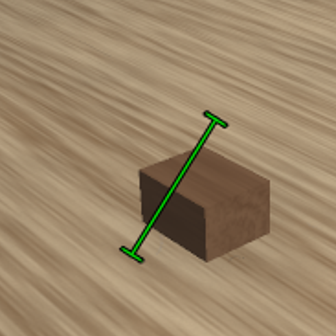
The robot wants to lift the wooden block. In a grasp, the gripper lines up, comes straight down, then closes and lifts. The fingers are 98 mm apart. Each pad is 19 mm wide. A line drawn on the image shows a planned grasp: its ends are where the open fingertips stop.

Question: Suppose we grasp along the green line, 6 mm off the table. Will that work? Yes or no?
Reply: No
